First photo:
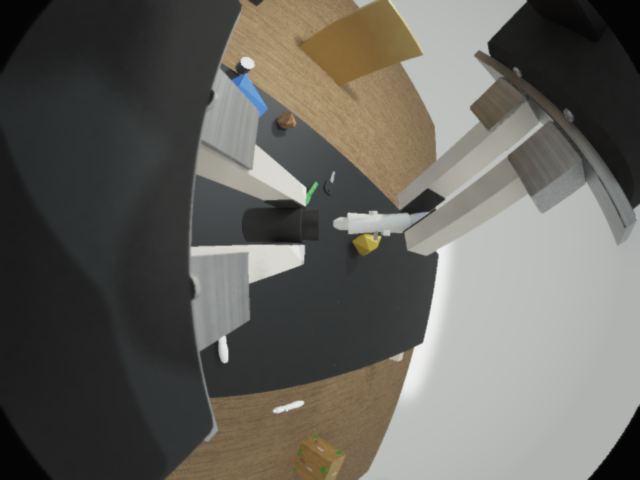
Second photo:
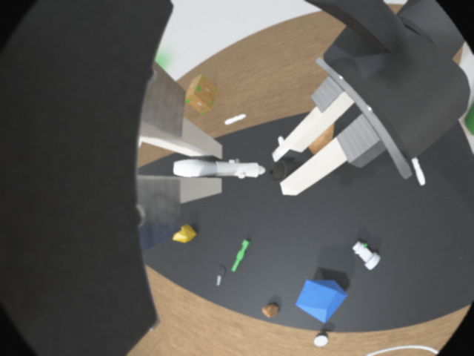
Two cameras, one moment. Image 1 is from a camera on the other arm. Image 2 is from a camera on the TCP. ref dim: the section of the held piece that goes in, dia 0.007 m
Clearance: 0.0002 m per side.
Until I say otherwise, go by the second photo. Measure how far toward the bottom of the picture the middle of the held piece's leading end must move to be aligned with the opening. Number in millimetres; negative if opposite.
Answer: 0.3

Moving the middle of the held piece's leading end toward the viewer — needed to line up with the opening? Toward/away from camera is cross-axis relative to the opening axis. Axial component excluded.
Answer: No

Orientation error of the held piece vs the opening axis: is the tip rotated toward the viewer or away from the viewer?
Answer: Away

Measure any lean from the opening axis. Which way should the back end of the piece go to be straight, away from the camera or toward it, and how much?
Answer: Away from the camera, 3 degrees.
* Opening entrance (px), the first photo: (318, 225)
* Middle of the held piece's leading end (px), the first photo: (333, 223)
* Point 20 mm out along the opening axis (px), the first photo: (353, 225)
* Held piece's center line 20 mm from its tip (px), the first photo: (368, 223)
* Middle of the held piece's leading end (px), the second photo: (264, 170)
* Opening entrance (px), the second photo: (271, 170)
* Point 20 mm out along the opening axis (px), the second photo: (251, 170)
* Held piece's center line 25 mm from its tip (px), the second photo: (238, 169)
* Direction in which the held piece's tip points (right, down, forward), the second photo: [0.95, 0.01, 0.32]
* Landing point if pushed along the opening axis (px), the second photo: (272, 170)
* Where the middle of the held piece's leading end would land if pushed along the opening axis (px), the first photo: (318, 223)

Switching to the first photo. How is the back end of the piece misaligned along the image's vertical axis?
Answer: Tilted up

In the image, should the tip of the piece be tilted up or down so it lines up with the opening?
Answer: up
